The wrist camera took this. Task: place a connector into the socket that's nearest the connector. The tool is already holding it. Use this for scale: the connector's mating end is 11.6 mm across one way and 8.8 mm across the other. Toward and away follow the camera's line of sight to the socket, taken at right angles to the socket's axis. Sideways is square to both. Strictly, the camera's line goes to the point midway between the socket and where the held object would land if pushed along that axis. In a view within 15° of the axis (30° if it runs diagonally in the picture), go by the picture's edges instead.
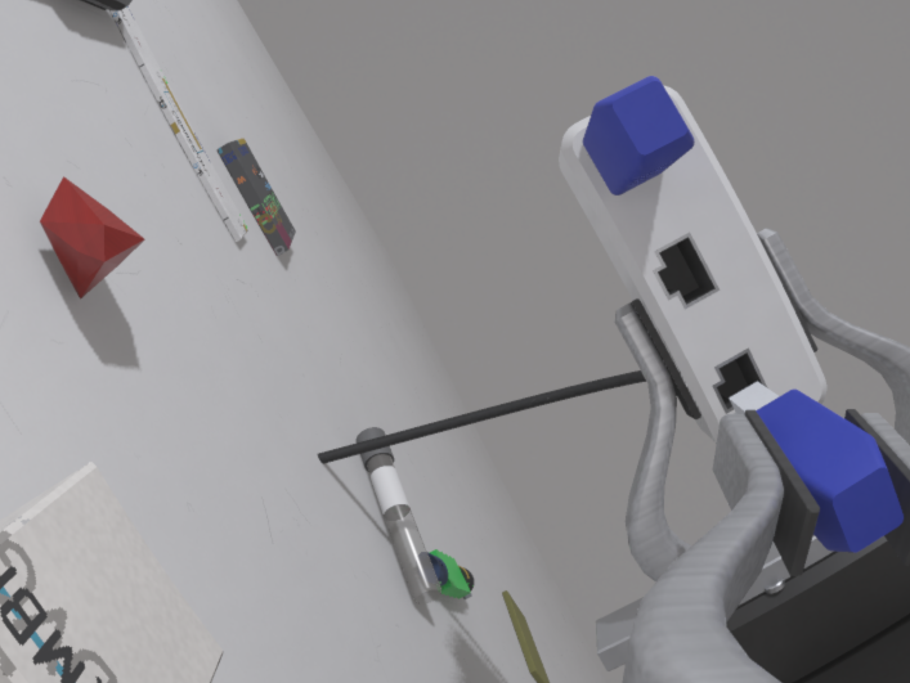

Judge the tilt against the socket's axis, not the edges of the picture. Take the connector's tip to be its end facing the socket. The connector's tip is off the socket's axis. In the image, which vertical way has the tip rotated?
Up

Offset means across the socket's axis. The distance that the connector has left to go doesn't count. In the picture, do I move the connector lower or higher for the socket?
Move it higher in the picture.

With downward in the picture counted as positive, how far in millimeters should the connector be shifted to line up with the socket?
-4.1 mm

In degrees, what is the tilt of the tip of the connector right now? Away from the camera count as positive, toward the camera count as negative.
-4°

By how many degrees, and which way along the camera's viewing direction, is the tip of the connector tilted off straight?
4° toward the camera
